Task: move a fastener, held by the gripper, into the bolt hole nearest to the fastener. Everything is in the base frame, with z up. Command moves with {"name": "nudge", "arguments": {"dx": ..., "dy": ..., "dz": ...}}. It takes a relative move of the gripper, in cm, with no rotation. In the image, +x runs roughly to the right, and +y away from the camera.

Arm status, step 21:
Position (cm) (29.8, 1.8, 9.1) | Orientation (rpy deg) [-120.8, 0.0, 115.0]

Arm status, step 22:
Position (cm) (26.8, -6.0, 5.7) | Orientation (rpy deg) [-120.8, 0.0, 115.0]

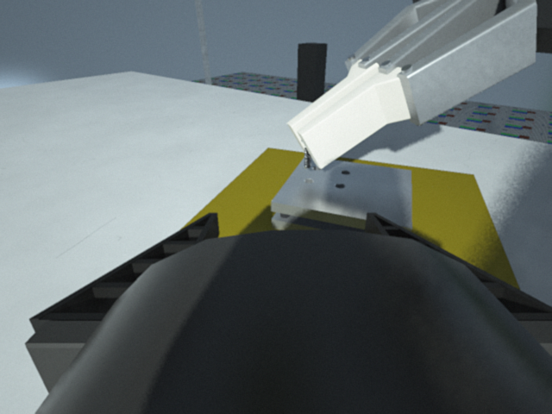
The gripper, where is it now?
(26.8, -6.0, 5.7)
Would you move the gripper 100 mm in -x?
{"name": "nudge", "arguments": {"dx": -10.0, "dy": 0.0, "dz": 0.0}}
